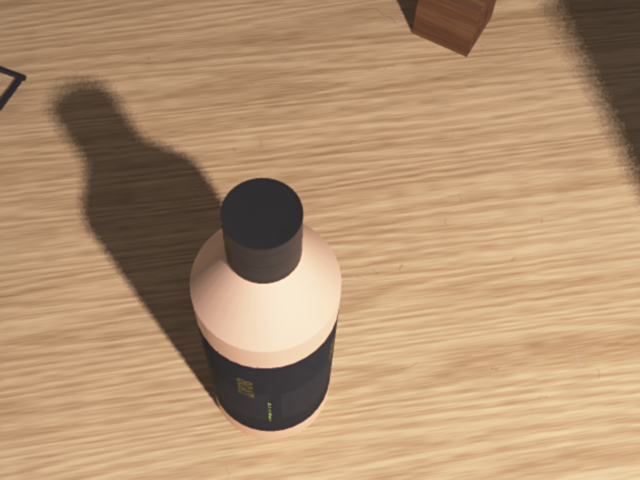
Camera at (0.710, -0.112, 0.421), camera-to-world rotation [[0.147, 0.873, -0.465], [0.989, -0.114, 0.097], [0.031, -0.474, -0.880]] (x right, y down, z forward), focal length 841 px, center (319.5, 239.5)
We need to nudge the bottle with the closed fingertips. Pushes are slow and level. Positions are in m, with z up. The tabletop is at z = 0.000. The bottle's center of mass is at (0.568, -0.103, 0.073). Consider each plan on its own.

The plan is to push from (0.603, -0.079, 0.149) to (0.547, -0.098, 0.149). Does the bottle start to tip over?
Yes

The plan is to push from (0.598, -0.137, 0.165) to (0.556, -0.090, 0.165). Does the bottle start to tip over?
Yes.
